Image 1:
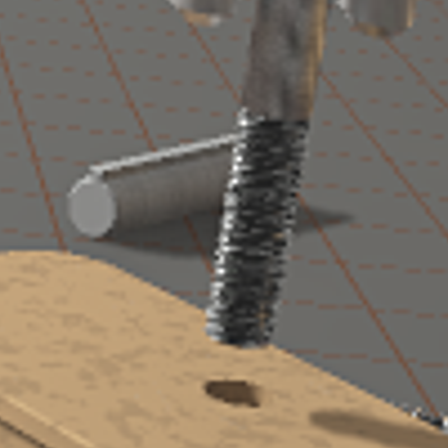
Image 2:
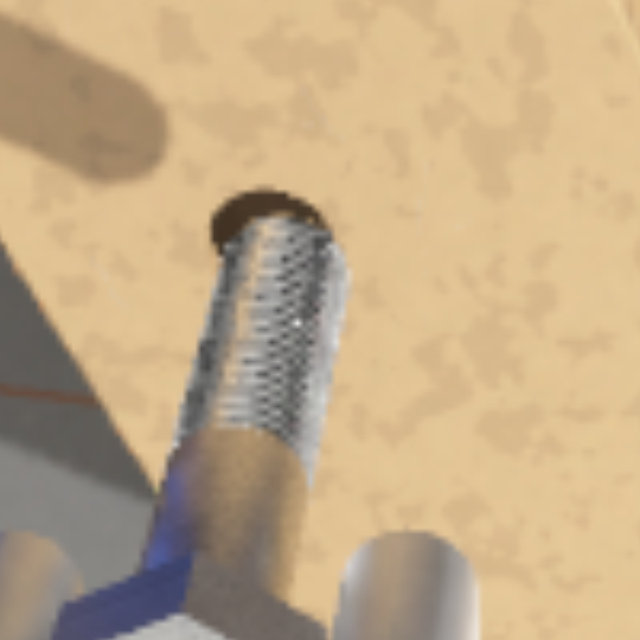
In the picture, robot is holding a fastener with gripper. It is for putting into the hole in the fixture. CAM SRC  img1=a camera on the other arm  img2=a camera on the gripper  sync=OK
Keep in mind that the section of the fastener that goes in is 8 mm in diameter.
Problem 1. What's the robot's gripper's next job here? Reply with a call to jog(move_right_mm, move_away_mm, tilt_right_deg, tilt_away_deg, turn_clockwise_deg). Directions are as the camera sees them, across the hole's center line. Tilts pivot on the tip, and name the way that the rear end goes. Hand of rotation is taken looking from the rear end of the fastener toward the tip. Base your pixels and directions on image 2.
jog(-1.3, 2.6, 0, 0, 0)
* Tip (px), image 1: [238, 338]
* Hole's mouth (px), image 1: [239, 393]
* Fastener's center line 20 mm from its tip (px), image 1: [267, 162]
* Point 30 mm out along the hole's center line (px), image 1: [283, 133]
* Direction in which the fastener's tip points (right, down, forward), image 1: [-0.11, 0.89, 0.43]
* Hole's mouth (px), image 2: [269, 249]
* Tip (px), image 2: [285, 271]
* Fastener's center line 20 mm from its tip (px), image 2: [248, 433]
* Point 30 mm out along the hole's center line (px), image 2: [207, 492]
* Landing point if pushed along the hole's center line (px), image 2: [298, 219]
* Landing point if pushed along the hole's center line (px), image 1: [228, 399]
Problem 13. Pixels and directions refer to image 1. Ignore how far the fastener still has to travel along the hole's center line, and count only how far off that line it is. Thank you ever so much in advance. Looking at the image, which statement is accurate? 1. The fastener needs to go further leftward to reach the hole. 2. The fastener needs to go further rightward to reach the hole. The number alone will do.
2
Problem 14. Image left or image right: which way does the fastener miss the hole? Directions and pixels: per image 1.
Image left
